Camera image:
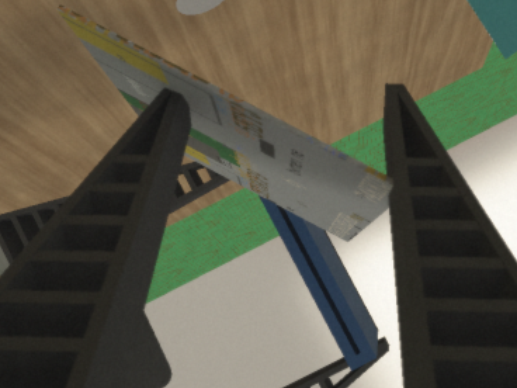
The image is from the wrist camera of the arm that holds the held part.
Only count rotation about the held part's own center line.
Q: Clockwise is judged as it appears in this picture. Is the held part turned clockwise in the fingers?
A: Yes

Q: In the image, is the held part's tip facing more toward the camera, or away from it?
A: Away

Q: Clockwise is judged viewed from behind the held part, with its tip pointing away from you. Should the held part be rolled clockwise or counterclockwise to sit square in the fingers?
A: Counterclockwise

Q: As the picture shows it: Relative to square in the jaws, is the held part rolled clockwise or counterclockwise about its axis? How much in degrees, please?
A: Clockwise, 27 deg
